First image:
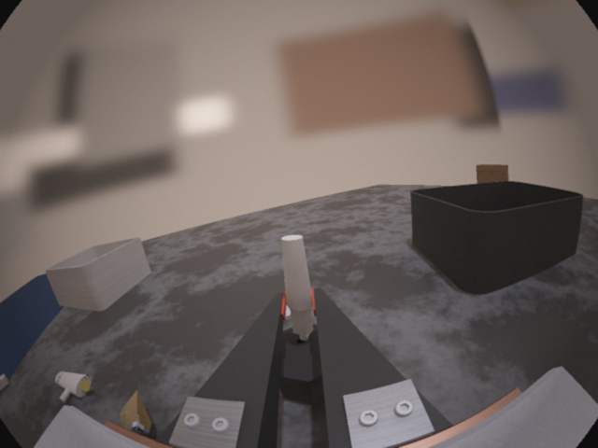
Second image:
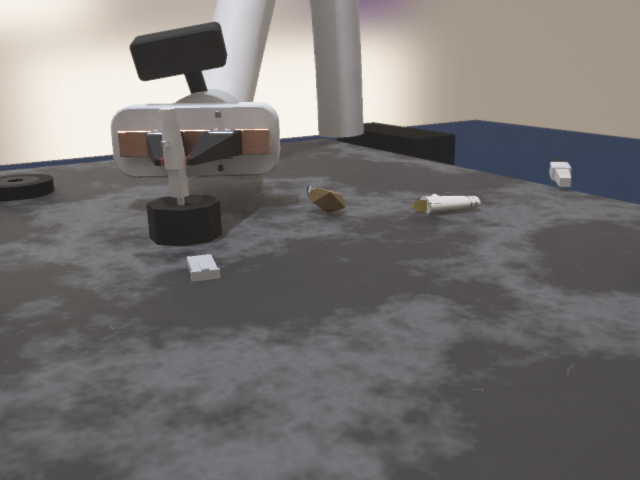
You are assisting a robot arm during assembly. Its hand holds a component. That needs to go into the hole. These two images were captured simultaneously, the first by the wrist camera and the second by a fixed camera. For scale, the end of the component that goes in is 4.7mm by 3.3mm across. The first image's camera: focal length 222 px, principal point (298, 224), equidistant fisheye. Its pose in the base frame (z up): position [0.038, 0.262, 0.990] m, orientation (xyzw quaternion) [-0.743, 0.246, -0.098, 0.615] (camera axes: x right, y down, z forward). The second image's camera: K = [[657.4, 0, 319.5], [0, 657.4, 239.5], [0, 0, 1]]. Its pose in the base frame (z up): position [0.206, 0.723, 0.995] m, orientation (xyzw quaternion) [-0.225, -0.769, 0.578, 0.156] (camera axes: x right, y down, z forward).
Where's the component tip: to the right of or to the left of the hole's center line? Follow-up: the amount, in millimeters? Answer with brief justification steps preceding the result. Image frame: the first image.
Tip at (304, 338), hole at (301, 340)
Gap along the axis ≈ 0.2 mm
Pushed straight in, it lands at (304, 338)
Its miss has a component of 3.6 px to the right
Scale that way ≈ 1.84 px/mm
Offset = 3.6 / 1.84 = 2.0 mm
Answer: right, 2.0 mm
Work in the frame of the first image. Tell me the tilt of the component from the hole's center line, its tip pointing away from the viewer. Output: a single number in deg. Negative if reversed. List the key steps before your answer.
If it were straight, the component would be seen about 48° from end-on
It's seen about 50° from end-on
Its tail end leans 50 - 48 = 2° away from the viewer, so its tip points toward the viewer
Answer: -2
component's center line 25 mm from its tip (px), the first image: (299, 300)
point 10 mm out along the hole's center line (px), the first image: (298, 327)
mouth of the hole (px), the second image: (184, 204)
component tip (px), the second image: (181, 204)
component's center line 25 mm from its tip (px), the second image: (175, 164)
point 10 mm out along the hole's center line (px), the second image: (183, 188)
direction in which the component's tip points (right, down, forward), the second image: [0.07, 0.94, 0.33]
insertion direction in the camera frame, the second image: [0.02, 0.96, 0.28]
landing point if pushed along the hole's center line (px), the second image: (181, 204)
